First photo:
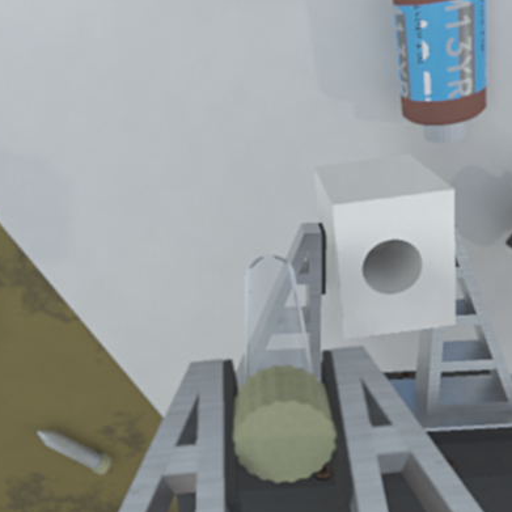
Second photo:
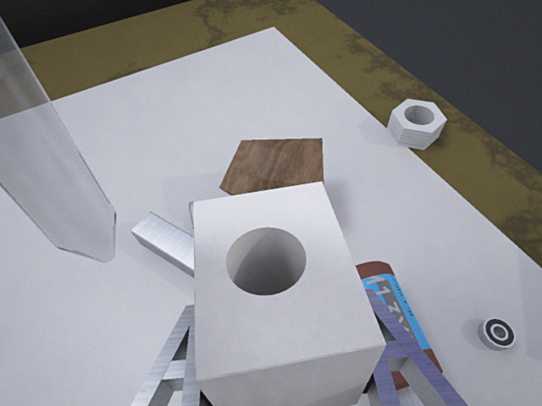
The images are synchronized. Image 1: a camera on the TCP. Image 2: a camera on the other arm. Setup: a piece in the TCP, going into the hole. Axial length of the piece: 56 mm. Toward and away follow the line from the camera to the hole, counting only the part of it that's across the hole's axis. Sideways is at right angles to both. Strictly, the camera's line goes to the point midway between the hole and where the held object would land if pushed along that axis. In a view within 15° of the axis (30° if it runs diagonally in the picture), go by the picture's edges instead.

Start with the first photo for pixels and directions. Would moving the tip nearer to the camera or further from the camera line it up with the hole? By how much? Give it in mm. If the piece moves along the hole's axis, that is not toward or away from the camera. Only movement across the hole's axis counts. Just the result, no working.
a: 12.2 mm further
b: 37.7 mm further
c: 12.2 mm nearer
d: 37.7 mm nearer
a
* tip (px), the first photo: (268, 259)
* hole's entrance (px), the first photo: (392, 267)
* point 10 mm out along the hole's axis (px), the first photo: (404, 287)
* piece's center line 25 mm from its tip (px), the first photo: (273, 316)
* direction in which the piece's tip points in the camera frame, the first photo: [-0.05, -0.33, 0.94]
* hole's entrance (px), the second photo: (265, 258)
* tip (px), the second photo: (107, 256)
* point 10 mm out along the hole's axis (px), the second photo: (261, 221)
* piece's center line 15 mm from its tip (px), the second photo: (65, 199)
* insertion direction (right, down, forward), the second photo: [0.06, 0.68, 0.73]
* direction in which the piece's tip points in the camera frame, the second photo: [0.06, 0.68, 0.73]
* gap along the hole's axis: 0.2 mm
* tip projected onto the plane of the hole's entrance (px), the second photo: (108, 257)
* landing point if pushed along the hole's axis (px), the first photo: (268, 259)
